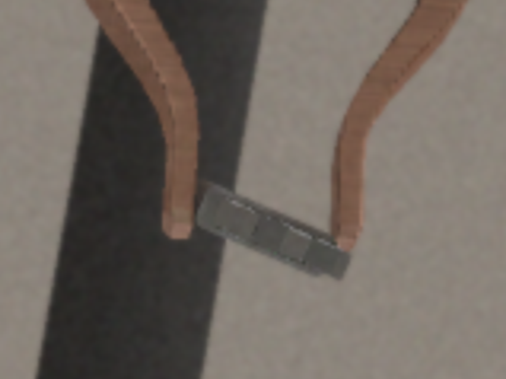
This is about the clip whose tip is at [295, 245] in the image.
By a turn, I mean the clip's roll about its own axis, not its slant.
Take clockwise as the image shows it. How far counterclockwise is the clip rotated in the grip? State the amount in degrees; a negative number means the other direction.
-18

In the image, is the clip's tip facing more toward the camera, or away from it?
Toward

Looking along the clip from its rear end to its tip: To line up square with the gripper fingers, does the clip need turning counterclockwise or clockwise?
Clockwise

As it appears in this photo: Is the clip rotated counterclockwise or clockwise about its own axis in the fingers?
Clockwise

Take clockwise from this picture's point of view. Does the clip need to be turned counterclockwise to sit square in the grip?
Yes
